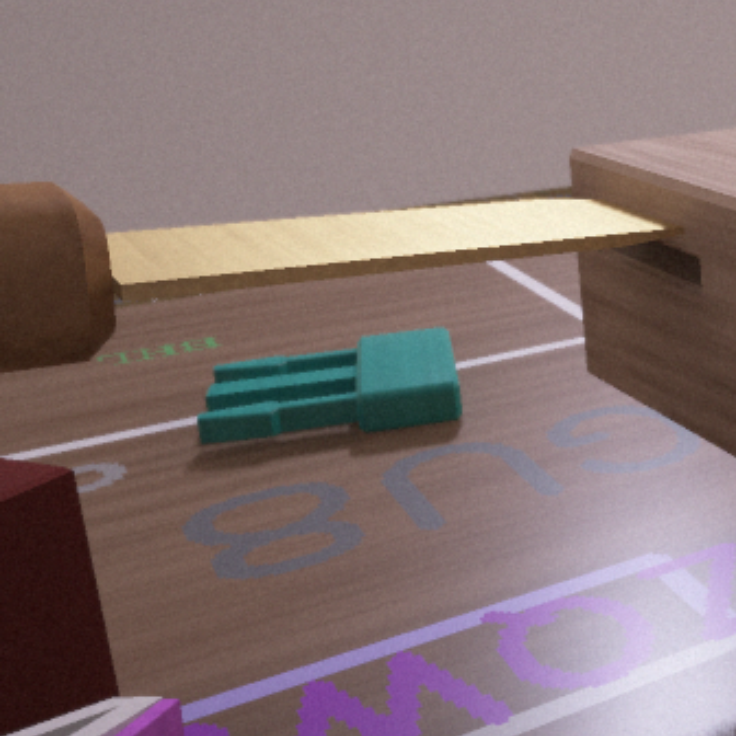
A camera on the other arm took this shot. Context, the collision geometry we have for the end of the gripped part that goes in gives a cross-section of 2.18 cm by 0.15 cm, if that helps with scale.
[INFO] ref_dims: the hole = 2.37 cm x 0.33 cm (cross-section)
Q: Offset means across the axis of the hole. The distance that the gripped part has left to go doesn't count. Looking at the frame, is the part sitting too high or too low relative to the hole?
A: Too high
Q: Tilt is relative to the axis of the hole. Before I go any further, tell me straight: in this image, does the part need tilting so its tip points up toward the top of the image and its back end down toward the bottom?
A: Yes
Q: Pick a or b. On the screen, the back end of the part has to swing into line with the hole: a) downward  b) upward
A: a
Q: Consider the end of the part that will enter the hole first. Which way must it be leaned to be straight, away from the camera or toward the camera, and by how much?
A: Toward the camera, 2°
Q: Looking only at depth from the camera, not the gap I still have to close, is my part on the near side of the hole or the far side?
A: It's on the near side.
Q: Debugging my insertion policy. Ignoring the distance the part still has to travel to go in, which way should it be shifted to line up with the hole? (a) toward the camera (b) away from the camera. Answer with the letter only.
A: b
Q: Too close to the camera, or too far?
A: Too close.
